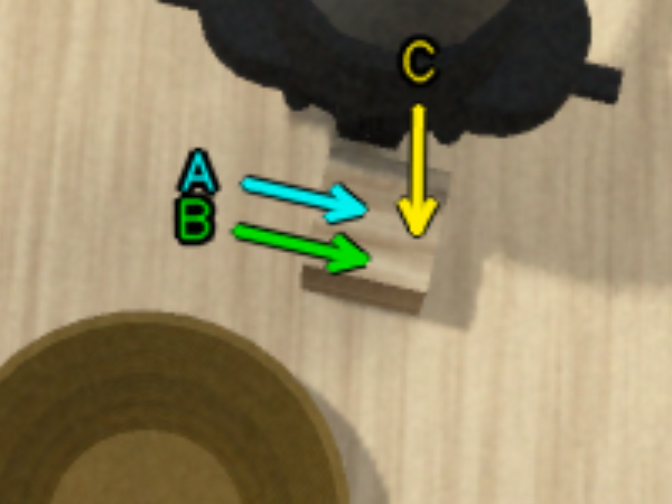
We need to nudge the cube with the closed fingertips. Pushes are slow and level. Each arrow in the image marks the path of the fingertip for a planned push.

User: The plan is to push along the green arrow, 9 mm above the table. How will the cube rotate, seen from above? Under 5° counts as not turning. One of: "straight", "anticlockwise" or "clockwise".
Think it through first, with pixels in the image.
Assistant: The push goes from [238, 230] to [361, 259].
In the image, it goes mostly right.
The center of mass is at [374, 232]. Projected to the push's height, it's at [373, 238].
The push's line passes below the center of mass.
Pushing right, below the center of mass, turns it counterclockwise.
Answer: anticlockwise
